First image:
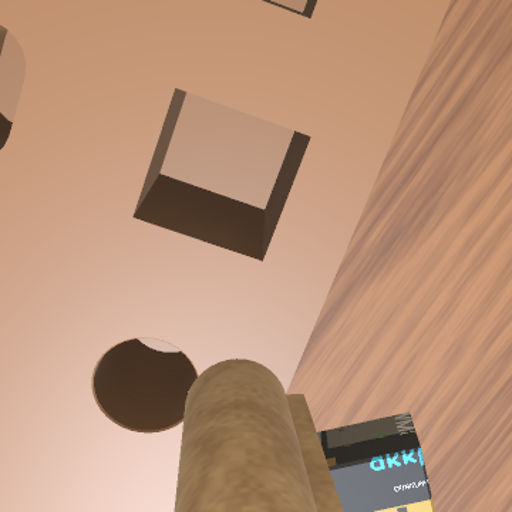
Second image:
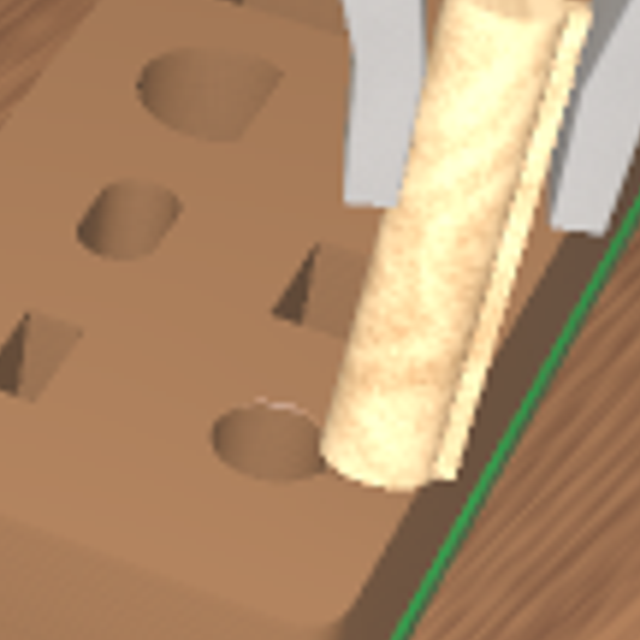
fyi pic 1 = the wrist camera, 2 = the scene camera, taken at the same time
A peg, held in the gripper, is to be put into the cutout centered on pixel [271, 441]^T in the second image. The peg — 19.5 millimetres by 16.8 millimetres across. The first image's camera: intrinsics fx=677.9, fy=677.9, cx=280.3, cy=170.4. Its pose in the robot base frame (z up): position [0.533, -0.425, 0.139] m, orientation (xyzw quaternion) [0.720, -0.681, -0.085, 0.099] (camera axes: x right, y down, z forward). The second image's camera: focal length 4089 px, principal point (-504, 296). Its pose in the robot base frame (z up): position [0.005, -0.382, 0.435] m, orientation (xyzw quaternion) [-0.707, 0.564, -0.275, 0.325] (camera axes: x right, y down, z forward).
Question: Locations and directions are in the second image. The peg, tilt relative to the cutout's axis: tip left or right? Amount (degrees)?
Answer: Left, 3°
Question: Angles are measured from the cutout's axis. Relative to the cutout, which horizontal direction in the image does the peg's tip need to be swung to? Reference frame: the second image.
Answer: Right
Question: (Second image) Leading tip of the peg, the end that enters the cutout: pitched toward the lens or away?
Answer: Toward the lens
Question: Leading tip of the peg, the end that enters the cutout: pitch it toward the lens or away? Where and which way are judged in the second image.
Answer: Away
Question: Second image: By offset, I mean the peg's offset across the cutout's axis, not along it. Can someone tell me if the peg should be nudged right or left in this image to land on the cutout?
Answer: It should be nudged left.
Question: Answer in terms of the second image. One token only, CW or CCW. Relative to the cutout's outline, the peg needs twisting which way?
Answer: CW
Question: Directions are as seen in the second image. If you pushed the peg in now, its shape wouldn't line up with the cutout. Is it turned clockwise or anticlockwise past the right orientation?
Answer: It's turned anticlockwise past it.
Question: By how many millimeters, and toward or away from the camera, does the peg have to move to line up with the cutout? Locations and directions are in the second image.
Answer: 1.2 mm away from the camera.
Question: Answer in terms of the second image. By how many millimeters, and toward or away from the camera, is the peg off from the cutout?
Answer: 1.2 mm toward the camera.
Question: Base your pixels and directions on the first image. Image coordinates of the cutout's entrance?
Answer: (145, 386)
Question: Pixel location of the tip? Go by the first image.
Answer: (236, 409)
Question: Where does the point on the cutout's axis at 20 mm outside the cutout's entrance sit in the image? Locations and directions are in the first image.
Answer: (119, 468)
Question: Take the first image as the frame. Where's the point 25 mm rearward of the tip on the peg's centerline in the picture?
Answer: (243, 489)
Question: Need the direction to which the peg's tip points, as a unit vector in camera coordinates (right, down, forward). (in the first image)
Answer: [-0.10, -0.06, 0.99]
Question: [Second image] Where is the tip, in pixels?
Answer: (377, 457)
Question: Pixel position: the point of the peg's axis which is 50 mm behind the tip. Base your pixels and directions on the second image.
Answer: (463, 153)
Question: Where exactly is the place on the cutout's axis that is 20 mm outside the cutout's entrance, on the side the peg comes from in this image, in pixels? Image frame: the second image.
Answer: (291, 336)
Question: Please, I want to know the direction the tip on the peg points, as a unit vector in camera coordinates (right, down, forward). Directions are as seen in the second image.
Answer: [-0.14, 0.87, 0.48]
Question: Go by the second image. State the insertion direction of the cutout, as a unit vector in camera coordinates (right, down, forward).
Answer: [-0.02, 0.77, 0.64]
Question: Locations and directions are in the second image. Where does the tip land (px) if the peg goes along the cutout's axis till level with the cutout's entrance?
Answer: (374, 467)
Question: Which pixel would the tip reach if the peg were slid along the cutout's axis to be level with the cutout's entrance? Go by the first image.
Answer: (237, 402)
